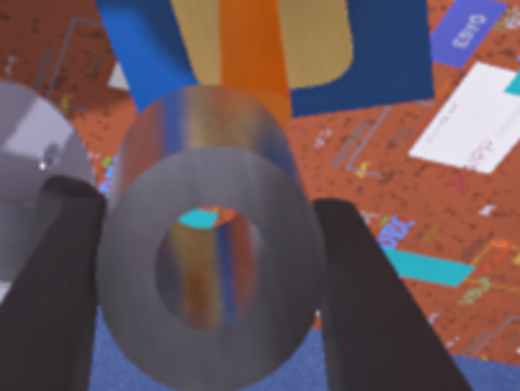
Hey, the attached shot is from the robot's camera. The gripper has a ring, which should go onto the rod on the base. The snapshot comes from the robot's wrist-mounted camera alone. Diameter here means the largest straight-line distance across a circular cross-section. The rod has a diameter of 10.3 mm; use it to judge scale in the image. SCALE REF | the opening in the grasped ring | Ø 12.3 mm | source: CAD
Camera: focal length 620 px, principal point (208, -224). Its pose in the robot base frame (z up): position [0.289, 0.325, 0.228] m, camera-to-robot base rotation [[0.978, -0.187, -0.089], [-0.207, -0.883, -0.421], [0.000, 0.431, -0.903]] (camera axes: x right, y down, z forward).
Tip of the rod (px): (256, 113)
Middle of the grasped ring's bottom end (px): (204, 179)
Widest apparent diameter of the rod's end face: 71 px
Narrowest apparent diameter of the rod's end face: 47 px
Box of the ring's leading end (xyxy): [112, 84, 294, 276]
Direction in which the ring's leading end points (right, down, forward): [-0.05, 0.10, 0.99]
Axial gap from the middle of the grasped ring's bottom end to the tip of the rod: 8.2 mm
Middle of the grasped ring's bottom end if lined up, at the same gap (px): (260, 170)
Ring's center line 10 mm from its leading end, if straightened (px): (204, 264)
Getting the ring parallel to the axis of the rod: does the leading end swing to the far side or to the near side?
Near side
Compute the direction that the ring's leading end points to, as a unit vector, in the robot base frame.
[-0.16, -0.50, -0.85]
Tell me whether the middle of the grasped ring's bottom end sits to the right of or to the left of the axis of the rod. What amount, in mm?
Left, 7.5 mm
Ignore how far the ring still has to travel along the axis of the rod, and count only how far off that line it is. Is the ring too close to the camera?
No.
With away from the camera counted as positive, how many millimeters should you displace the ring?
-1.6 mm
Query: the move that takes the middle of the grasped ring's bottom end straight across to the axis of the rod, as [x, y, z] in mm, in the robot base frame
[7.6, 0.3, 0.0]
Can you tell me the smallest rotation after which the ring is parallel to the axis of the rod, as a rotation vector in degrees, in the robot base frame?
[30, -10, 0]
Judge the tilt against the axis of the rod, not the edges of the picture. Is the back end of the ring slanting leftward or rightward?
It slants rightward.
